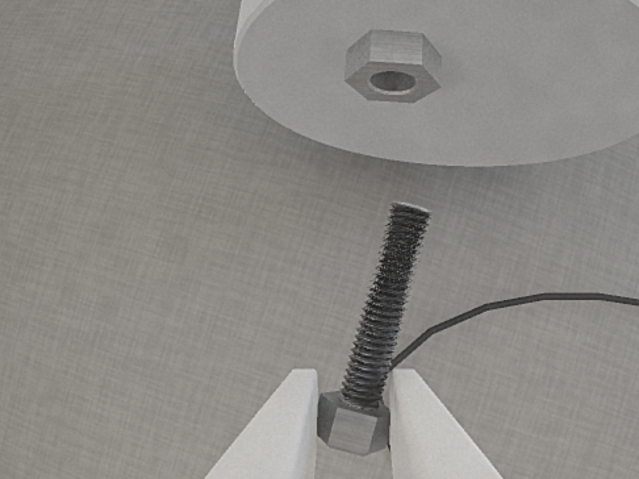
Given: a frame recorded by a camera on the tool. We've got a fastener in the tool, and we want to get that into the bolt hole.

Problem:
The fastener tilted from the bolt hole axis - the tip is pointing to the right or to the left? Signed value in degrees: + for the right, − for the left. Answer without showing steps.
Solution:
12
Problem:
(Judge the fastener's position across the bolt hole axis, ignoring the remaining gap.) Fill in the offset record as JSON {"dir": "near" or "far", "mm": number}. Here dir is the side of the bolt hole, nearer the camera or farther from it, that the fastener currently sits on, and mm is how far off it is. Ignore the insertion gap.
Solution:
{"dir": "near", "mm": 2.5}
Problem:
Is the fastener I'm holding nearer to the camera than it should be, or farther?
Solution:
It's nearer than it should be.
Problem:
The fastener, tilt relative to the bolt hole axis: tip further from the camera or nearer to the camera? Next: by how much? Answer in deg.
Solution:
11 deg nearer
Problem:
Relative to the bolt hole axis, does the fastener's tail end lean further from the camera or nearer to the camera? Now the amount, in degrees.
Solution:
11 deg further
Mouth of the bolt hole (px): x=393, y=83
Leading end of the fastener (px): x=412, y=206
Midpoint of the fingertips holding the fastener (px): x=353, y=399
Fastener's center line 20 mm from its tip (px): x=382, y=314
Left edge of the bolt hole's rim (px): x=370, y=82
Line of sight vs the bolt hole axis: 61 deg
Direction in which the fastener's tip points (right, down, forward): [0.26, -0.95, -0.20]
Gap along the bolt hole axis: 25.9 mm
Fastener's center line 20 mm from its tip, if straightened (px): x=407, y=318
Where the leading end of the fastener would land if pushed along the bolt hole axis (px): x=416, y=78
